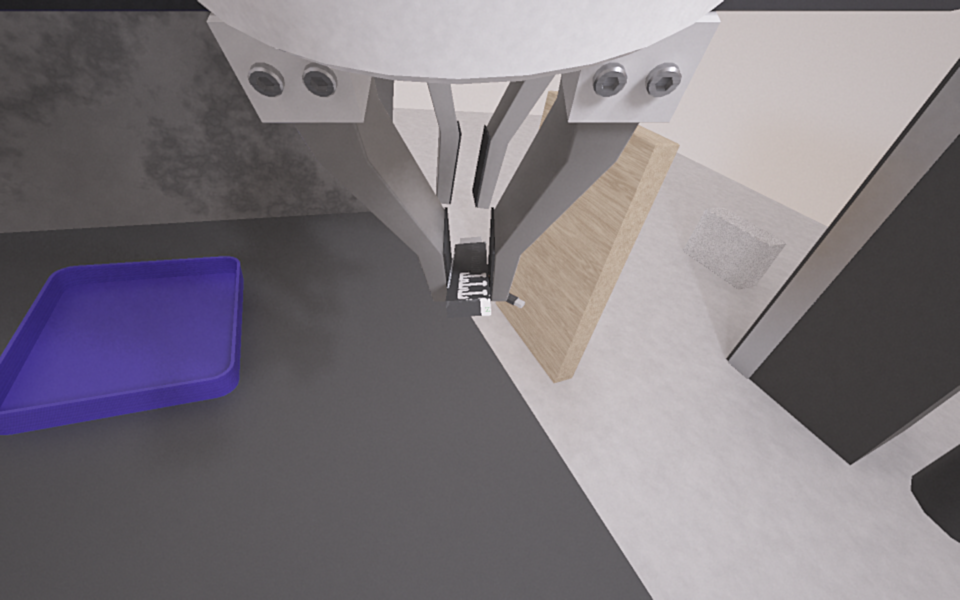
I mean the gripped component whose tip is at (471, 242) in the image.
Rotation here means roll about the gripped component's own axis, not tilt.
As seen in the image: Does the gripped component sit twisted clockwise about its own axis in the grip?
No

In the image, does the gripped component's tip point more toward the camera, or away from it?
Away

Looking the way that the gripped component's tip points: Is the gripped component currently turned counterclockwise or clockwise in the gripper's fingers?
Counterclockwise
